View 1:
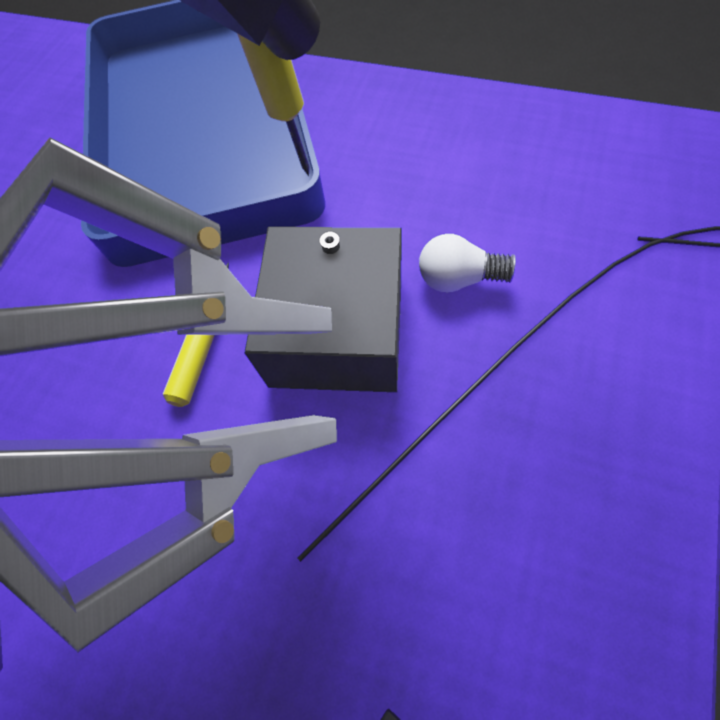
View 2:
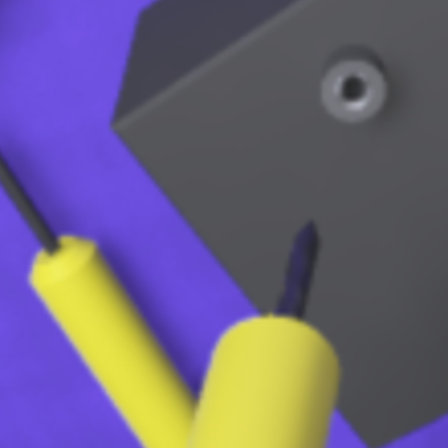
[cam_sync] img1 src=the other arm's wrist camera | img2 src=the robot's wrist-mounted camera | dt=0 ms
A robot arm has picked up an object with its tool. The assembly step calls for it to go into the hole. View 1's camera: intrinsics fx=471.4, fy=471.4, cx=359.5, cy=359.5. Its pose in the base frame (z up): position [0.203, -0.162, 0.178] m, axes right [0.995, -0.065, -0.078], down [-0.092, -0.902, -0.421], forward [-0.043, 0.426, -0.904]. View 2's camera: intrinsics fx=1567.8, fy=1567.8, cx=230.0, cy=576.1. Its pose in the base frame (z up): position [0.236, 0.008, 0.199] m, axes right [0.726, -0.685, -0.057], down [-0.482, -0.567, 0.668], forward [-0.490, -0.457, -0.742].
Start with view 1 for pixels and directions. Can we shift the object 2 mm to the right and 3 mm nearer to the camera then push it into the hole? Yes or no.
No. Tilt the object's rear end 5.0° to the right and 3.7° nearer to the camera, pivoting on its tip. Then make that move, and guide it straight in.
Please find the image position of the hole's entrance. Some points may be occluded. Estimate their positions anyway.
(329, 239)
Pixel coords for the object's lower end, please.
(308, 176)
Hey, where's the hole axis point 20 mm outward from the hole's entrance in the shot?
(321, 200)
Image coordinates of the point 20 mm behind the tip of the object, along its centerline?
(289, 118)
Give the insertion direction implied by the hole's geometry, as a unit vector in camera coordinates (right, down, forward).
[0.08, 0.42, 0.90]
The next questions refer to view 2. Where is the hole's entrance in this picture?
(353, 91)
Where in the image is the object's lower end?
(311, 221)
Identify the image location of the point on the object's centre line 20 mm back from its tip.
(281, 345)
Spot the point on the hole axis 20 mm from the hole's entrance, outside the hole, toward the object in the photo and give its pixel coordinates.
(353, 182)
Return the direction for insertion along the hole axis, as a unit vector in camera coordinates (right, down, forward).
[0.06, -0.67, 0.74]
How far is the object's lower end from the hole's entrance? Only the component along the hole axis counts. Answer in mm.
28 mm
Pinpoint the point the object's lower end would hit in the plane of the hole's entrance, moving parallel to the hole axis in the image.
(316, 88)
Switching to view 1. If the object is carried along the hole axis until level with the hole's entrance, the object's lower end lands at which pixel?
(322, 234)
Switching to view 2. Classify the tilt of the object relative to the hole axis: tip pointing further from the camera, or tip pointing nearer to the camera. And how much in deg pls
Nearer, 1.4°
